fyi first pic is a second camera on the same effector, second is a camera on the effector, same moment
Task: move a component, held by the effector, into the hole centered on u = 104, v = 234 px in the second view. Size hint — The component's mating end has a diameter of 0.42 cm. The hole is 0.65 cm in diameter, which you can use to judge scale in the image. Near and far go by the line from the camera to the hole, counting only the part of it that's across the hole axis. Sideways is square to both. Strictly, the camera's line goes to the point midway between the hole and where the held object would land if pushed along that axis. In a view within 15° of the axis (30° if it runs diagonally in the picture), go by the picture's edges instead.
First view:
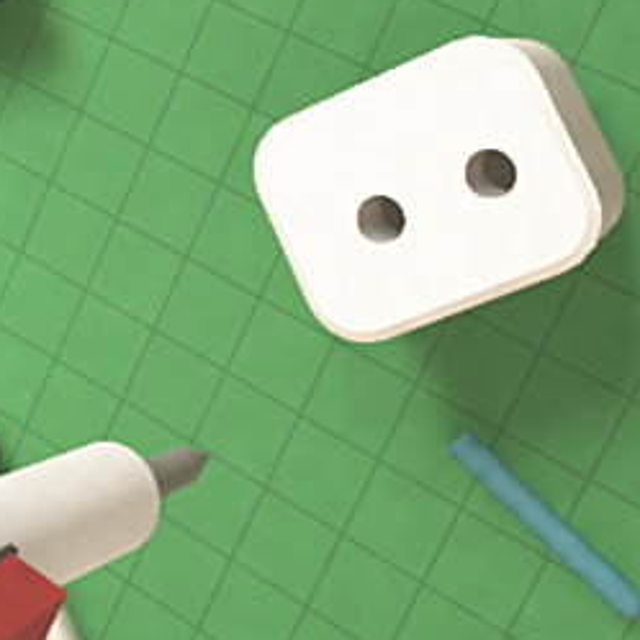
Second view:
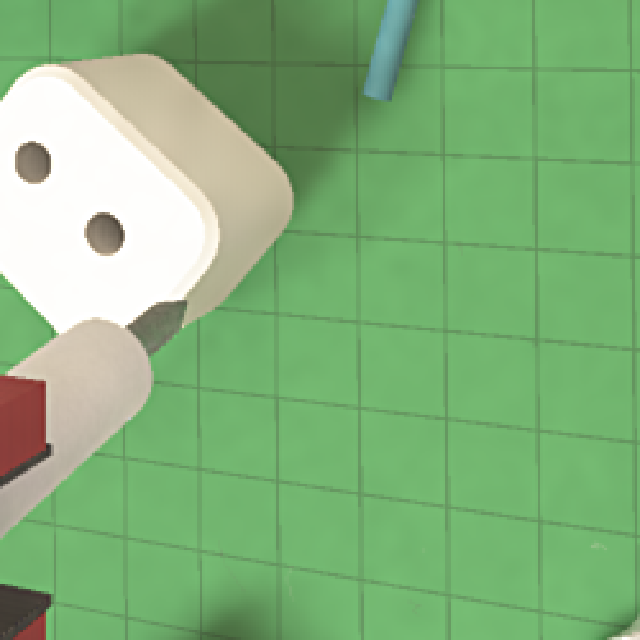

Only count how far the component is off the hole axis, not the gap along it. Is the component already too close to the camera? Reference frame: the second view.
Yes
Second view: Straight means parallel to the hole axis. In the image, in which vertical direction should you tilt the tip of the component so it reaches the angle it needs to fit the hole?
Down
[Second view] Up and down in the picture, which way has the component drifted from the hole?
Down
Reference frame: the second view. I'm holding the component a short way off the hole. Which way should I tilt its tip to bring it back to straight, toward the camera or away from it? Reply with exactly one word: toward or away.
away
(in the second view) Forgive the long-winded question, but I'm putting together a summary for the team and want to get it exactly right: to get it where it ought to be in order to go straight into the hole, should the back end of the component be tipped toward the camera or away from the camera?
Toward
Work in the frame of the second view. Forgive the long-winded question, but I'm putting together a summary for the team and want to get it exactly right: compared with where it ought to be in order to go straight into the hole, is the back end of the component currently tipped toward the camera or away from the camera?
Away
